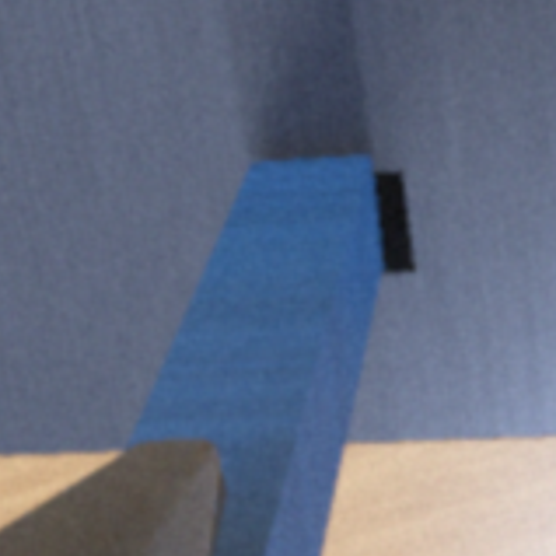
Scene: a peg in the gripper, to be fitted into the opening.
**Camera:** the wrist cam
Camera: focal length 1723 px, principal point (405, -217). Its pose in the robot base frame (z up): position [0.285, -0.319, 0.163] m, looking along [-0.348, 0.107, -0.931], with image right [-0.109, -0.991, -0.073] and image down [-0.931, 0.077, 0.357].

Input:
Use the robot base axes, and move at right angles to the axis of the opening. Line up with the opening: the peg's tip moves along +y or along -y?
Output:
-y
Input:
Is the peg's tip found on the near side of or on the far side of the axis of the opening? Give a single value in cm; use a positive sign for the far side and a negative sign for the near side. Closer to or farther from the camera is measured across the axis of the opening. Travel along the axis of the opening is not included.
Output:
-0.18
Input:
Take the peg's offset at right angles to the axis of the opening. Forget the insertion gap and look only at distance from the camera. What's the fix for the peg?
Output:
Move it away from the camera.
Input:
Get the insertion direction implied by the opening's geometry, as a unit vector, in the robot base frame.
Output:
[0.00, 0.00, -1.00]
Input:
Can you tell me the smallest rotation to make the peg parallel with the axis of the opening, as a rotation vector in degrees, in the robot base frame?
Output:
[-1, -11, 0]
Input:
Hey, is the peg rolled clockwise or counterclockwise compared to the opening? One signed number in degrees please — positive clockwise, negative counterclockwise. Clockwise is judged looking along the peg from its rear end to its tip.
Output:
0.0
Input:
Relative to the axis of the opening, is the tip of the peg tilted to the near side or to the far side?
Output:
Far side
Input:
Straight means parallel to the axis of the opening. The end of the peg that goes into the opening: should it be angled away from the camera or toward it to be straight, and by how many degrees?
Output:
Toward the camera, 10.6°
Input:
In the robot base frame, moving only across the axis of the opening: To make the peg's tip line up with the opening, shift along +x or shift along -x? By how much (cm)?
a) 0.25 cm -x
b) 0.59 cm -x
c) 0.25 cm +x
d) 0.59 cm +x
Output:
a
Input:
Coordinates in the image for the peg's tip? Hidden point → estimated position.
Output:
(317, 214)
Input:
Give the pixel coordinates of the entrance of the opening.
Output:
(349, 225)
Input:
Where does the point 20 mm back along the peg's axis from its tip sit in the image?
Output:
(279, 336)
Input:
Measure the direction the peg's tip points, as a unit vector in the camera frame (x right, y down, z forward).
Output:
[0.08, -0.17, 0.98]
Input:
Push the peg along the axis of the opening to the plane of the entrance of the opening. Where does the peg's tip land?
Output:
(320, 200)
